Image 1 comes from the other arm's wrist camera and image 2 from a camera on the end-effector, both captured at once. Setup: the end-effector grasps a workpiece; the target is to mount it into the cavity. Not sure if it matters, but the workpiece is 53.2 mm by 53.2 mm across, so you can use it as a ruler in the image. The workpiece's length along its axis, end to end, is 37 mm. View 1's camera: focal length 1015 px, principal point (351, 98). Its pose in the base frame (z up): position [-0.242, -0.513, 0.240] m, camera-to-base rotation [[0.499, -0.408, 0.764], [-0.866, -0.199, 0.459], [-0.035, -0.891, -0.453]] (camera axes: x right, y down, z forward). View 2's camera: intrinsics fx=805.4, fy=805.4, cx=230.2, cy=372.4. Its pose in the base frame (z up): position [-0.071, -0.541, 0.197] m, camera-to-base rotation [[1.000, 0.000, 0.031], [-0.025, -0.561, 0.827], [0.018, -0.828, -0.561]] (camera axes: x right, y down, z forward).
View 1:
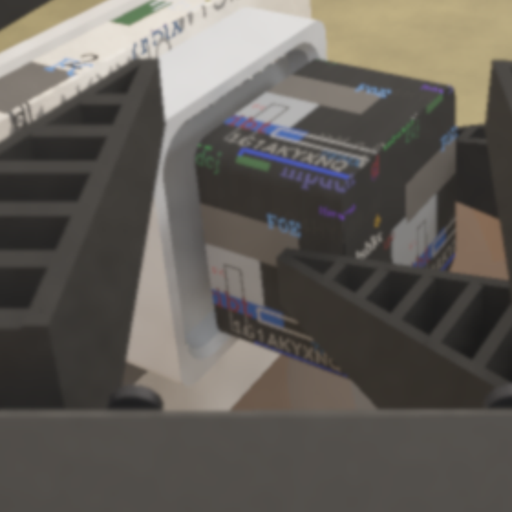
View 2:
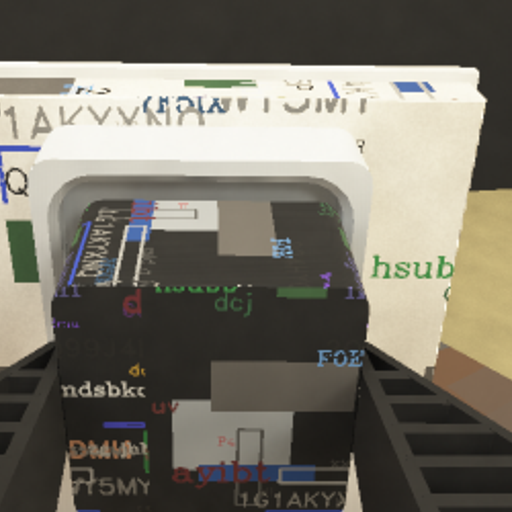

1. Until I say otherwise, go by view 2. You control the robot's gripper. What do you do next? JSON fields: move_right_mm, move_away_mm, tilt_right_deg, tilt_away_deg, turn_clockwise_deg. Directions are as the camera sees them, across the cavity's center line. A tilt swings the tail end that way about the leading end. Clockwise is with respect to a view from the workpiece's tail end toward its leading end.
{"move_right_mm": -2.1, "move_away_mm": 1.2, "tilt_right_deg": 0, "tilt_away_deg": 1, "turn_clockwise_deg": 0}
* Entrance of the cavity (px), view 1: (257, 196)
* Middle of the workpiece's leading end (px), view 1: (271, 191)
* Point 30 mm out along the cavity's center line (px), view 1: (363, 228)
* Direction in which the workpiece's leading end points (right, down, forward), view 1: [-0.86, -0.19, 0.47]
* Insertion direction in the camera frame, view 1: [-0.87, -0.20, 0.46]
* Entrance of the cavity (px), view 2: (201, 313)
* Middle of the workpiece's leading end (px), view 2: (211, 315)
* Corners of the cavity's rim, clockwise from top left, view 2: (52, 184), (348, 186), (324, 419), (78, 420)
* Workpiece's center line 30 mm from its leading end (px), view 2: (210, 393)
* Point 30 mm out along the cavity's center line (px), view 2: (201, 391)
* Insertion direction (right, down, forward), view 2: [-0.03, -0.56, 0.83]
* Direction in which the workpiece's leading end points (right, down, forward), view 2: [-0.02, -0.55, 0.83]
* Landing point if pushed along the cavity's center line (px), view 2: (210, 308)
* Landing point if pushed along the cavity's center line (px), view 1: (261, 188)
